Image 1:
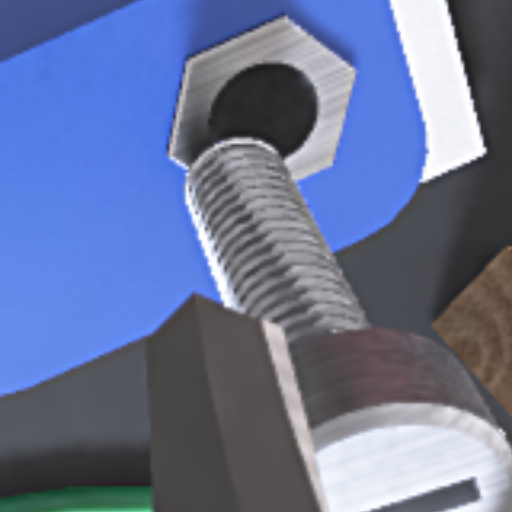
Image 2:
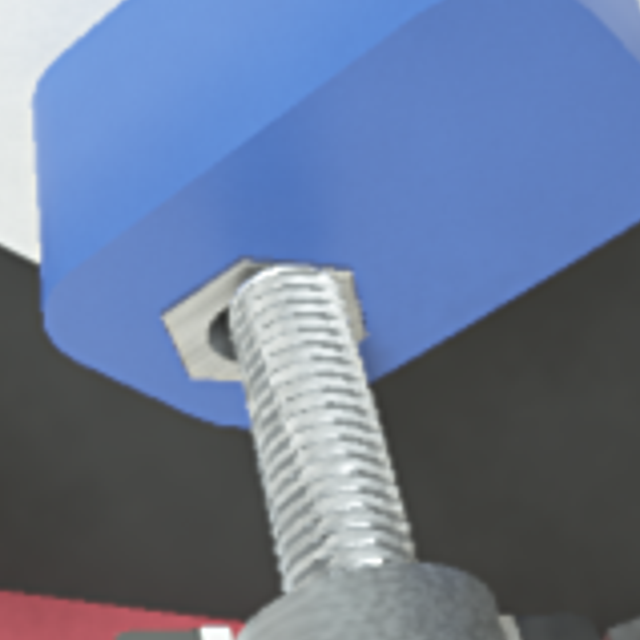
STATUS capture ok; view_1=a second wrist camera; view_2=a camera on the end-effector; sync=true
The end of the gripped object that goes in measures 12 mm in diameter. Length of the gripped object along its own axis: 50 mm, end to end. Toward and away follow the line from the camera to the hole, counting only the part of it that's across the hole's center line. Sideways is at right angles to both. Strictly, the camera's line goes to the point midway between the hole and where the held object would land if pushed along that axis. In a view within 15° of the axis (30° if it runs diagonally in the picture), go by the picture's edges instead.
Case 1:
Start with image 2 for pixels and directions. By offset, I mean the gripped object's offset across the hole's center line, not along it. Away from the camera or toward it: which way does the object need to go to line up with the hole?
away
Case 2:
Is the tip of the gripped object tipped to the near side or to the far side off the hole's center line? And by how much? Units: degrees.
Far side, 8.1°
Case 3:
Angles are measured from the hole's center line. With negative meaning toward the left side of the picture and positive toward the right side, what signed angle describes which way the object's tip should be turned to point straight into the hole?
+3.1°
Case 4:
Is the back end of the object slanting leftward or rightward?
It slants rightward.
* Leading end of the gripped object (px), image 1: [234, 179]
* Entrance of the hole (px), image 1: [263, 115]
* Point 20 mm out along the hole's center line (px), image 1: [336, 195]
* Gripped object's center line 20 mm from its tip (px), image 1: [283, 290]
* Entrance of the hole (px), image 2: [267, 329]
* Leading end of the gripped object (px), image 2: [284, 304]
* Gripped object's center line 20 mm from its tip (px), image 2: [323, 460]
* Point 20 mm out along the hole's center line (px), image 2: [293, 496]
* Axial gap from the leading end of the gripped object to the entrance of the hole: 2.4 mm
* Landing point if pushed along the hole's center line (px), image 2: [281, 285]
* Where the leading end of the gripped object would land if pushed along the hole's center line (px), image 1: [227, 170]
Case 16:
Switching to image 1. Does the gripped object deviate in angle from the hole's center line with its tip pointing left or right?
Right
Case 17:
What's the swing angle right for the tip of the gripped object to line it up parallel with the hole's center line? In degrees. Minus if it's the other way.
-8.4
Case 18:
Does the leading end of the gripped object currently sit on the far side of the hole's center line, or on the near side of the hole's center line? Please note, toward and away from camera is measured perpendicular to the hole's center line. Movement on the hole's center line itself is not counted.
Far side
